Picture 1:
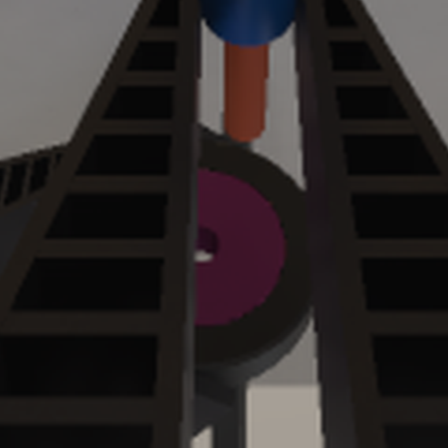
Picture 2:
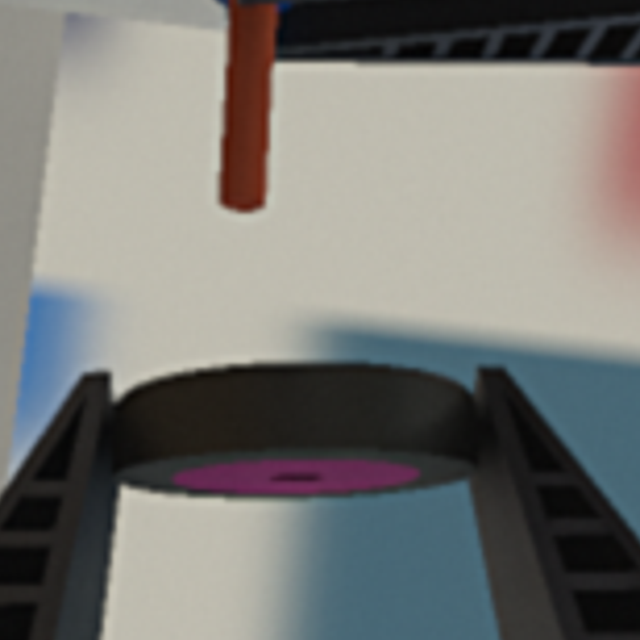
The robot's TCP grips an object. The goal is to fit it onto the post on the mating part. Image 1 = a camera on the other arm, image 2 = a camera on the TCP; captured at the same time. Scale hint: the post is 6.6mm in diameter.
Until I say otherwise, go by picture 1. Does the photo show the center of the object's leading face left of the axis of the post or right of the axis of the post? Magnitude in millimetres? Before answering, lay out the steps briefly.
Leading end at [199, 243], post at [244, 125]
Gap along the axis ≈ 27.3 mm
Pushed straight on, it lands at [196, 169]
Its miss has a component of 48.0 px left
Scale that way ≈ 6.33 px/mm
Offset = 48.0 / 6.33 = 7.6 mm
=> Left, 7.6 mm
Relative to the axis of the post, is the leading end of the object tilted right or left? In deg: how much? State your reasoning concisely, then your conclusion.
Leading end at [199, 243]
10 mm back along its center line: [199, 270]
If it were straight, that would be at [200, 267]
The difference has a component of 1.4 px left
At about 5.47 px/mm, that's 1.4 / 5.47 = 0.3 mm
Its back end leans asin(0.3 / 10) = 2° that way, so its leading end points right
=> Right, 2 degrees
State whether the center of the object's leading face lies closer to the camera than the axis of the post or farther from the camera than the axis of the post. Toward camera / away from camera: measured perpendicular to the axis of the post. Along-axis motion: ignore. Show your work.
Picture 1: leading end at [199, 243], post at [244, 125]
Picture 2: leading end at [294, 400], post at [241, 205]
Let g be the gap along the axis, d the offset away from picture 1's camera, and s the offset to the right in picture 1
s ≈ -7.6 mm
In picture 1 it looks 20.8 mm out along the axis: 0.51 g - 0.86 d - 0.04 s = 20.8
In picture 2 it looks 23.2 mm out along the axis: 0.94 g + 0.33 s = 23.2
Solving: g = 27.3 mm, d = -7.6 mm
=> Closer
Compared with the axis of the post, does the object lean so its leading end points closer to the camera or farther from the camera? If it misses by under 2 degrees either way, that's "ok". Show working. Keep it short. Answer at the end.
Leading end at [199, 243]
10 mm back along its center line: [199, 270]
If it were straight, that would be at [200, 267]
The difference has a component of 3.2 px closer to the camera
At about 5.24 px/mm, that's 3.2 / 5.24 = 0.6 mm
Its back end leans asin(0.6 / 10) = 3° that way, so its leading end points farther from the camera
=> Farther
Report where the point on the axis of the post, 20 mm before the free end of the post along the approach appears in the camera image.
[242, 184]
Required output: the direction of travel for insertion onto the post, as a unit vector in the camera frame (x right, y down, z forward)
[0.00, -0.63, -0.77]
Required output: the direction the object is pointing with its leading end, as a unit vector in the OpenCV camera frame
[0.02, -0.68, -0.73]
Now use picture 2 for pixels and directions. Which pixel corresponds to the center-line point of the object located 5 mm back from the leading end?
[295, 441]
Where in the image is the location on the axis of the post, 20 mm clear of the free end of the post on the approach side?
[234, 352]
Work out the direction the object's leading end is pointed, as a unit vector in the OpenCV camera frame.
[-0.02, -0.98, 0.20]
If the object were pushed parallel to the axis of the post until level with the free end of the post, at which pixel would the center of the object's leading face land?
[303, 189]
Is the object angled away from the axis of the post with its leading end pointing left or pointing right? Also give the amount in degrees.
Left, 4 degrees
